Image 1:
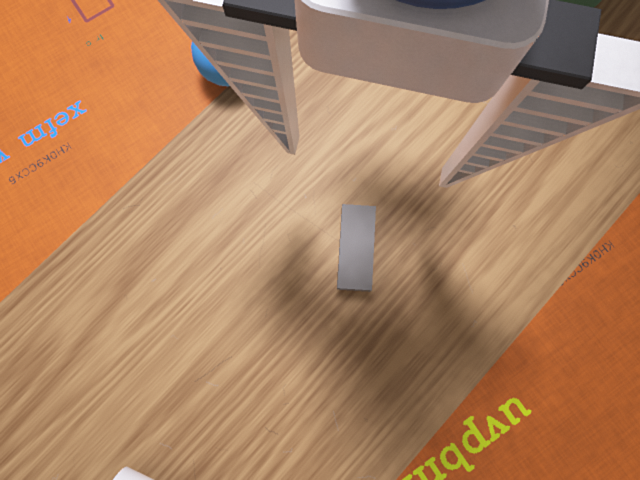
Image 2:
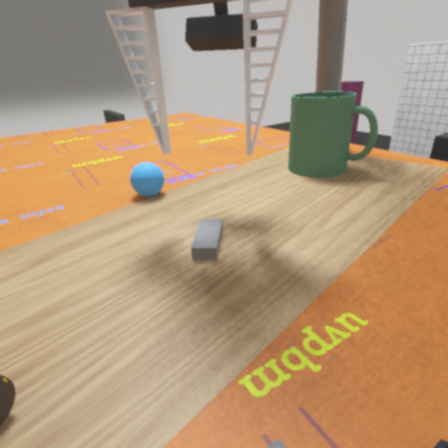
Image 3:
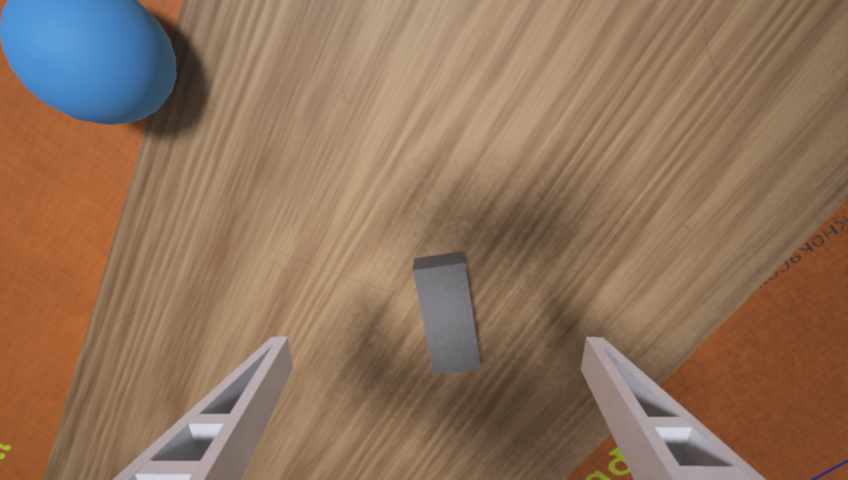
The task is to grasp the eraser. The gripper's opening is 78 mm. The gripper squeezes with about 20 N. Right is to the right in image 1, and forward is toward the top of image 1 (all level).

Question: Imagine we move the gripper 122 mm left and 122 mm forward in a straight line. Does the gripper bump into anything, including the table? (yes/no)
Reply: no
